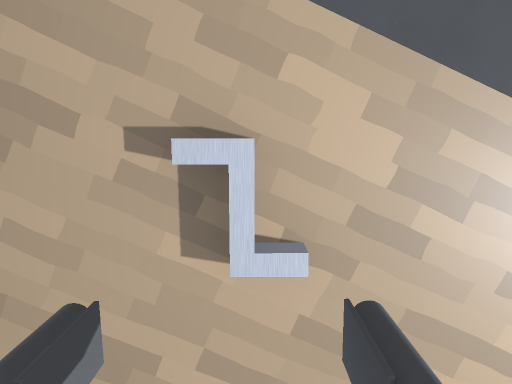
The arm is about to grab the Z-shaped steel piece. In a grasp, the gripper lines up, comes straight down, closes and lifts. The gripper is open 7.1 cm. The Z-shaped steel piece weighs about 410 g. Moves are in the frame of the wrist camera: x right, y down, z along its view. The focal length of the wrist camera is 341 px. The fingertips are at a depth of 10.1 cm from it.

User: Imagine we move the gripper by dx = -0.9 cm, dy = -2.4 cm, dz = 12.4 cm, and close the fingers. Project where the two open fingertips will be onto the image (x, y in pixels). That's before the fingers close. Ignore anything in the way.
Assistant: (172, 218) and (280, 217)

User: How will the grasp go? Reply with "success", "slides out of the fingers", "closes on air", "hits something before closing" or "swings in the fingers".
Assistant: success

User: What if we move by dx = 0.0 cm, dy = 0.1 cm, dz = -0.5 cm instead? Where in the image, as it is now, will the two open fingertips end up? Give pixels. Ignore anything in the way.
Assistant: (93, 343) and (347, 341)

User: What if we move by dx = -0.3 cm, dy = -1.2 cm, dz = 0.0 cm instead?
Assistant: (91, 292) and (332, 289)

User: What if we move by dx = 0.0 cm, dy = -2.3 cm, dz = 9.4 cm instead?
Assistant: (176, 224) and (300, 223)

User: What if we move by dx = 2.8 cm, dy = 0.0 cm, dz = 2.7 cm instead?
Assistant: (210, 302) and (400, 300)

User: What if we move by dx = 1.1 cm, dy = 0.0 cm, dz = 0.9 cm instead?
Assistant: (148, 320) and (370, 318)

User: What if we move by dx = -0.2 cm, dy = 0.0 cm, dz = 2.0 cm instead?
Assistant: (123, 308) and (324, 306)

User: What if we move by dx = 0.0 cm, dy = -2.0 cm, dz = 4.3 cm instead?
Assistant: (148, 242) and (317, 240)
